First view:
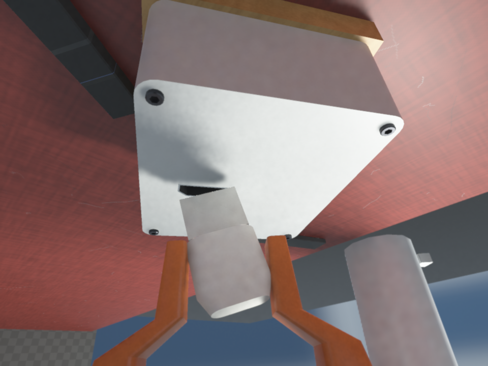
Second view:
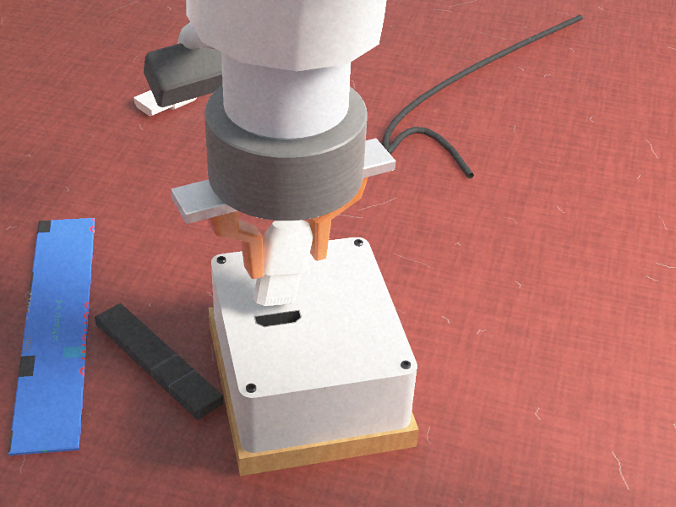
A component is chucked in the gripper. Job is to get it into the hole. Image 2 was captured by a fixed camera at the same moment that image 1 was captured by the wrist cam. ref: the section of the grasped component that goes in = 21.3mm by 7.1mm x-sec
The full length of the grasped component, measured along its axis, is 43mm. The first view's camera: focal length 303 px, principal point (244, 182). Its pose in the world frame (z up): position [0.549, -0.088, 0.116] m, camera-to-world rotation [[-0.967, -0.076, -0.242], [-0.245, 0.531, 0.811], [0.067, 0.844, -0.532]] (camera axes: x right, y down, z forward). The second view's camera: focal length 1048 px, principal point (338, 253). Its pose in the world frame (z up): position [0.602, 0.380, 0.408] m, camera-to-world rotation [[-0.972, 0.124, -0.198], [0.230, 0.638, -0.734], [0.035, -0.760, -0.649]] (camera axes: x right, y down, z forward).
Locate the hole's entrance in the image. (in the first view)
(206, 191)
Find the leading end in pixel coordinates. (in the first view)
(208, 198)
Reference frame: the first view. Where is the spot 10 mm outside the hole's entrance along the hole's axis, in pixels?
(206, 213)
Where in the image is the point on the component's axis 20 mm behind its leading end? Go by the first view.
(221, 242)
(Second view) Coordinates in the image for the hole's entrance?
(278, 319)
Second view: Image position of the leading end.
(275, 301)
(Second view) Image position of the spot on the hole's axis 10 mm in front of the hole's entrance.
(278, 304)
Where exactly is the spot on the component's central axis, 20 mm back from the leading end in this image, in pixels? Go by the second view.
(282, 265)
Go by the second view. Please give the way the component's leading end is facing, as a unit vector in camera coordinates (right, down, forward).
[-0.19, 0.87, 0.46]
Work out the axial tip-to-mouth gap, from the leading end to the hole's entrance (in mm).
6.4
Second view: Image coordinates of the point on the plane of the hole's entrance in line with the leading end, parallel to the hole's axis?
(275, 310)
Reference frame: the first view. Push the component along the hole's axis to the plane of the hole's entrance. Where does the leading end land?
(208, 184)
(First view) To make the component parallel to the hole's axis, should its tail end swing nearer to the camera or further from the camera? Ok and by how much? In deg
8° further
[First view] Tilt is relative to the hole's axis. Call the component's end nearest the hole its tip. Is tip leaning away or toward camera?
away
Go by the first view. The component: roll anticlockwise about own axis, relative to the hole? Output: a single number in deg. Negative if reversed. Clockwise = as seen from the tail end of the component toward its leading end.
12
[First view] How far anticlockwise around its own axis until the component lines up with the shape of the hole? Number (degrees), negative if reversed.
-12
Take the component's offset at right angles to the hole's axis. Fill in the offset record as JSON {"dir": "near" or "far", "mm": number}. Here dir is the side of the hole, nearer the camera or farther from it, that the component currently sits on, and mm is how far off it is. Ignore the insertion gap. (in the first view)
{"dir": "near", "mm": 6.0}
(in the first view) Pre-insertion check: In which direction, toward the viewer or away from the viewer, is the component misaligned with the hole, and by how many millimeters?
Toward the viewer, 6.0 mm
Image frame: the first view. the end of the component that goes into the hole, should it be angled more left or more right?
right
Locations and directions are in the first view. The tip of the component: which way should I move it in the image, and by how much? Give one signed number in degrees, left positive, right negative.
-13°
